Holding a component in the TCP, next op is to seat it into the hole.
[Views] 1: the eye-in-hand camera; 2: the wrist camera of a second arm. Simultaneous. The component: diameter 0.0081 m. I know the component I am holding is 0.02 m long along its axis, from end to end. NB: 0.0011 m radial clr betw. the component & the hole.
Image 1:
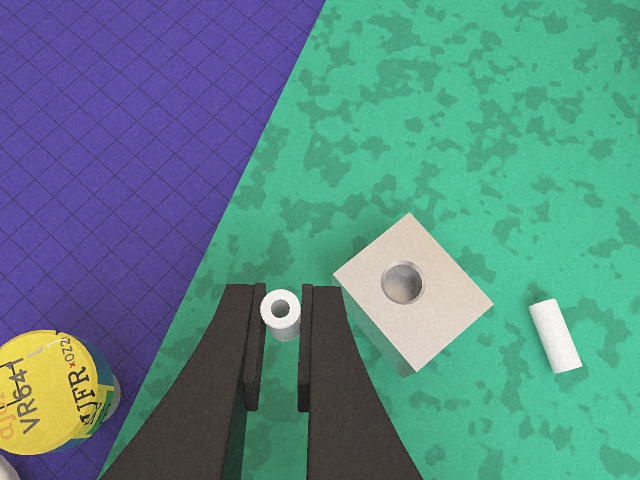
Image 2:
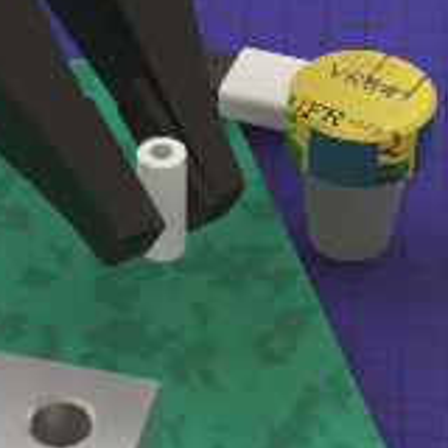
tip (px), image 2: (162,245)
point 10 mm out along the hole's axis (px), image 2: (58,378)
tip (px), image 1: (285,324)
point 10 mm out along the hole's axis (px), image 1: (409,273)
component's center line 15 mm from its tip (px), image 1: (281,313)
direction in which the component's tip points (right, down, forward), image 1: [0.00, 0.30, 0.96]
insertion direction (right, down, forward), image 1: [0.00, 0.30, 0.96]
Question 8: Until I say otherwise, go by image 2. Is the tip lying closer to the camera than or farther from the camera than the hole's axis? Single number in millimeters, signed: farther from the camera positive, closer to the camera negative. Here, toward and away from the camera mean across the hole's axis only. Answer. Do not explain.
27.9
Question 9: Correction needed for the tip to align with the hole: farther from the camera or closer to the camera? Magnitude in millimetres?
27.9 mm closer
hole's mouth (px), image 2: (60,420)
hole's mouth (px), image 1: (403,282)
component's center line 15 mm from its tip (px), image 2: (162,177)
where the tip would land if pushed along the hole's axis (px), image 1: (288,332)
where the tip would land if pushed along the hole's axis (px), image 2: (162,302)
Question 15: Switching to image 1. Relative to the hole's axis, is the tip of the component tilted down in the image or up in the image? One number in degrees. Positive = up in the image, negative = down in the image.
0
